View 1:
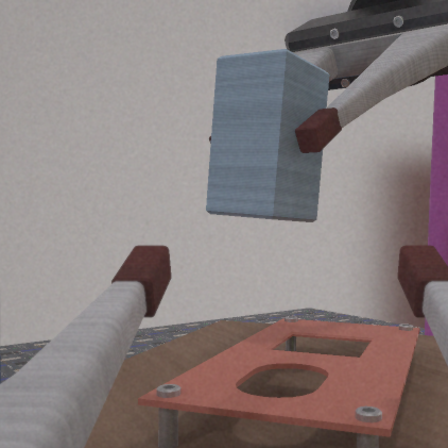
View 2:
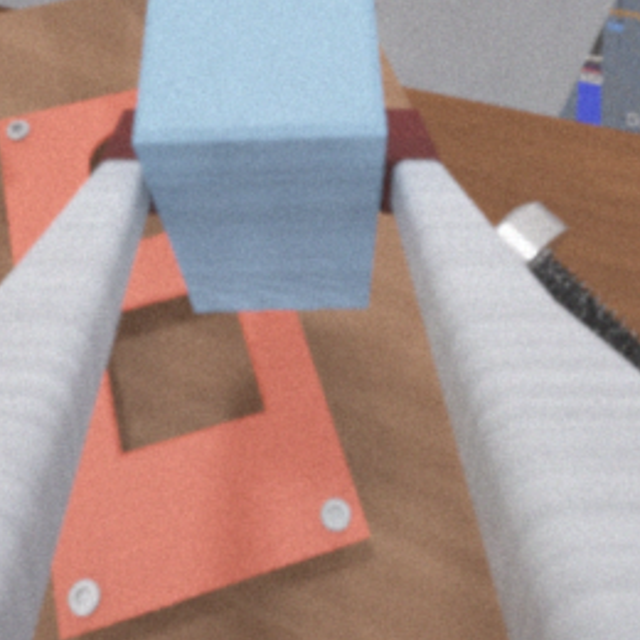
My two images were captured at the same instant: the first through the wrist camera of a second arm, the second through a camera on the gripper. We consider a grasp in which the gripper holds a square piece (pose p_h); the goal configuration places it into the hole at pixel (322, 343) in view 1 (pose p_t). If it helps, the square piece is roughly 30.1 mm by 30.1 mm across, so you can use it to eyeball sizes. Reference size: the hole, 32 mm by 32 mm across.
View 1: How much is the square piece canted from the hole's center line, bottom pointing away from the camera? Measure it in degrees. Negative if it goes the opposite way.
0.6
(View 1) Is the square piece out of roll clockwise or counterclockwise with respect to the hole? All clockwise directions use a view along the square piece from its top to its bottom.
clockwise
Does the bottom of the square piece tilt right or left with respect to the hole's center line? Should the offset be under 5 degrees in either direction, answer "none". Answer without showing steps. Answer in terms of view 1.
none
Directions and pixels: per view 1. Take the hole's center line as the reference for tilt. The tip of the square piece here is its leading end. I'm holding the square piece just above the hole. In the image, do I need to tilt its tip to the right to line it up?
Yes
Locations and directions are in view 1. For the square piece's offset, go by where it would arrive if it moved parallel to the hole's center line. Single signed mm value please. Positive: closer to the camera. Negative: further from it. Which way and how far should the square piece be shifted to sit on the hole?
5.6
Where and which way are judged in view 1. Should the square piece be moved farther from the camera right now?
No
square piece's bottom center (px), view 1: (262, 218)
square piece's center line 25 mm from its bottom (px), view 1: (267, 151)
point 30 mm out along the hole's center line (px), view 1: (324, 262)
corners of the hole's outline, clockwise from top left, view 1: (267, 348), (292, 332), (371, 338), (358, 356)
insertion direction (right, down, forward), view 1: [-0.02, 1.00, 0.06]
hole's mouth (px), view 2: (178, 360)
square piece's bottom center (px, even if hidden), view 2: (281, 235)
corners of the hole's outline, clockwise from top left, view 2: (96, 315), (228, 279), (266, 409), (120, 453)
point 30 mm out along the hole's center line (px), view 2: (163, 308)
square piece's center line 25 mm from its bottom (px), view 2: (273, 165)
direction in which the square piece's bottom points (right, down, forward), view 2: [0.06, 0.56, 0.83]
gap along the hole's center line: 45.7 mm
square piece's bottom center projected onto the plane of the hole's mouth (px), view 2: (279, 327)
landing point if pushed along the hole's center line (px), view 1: (260, 338)
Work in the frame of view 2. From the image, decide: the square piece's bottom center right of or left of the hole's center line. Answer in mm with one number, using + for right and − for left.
23.7
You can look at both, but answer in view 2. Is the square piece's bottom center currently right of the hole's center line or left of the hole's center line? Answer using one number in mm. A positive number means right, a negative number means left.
23.7
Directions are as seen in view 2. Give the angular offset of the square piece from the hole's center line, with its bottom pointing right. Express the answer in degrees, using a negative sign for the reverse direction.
3.6
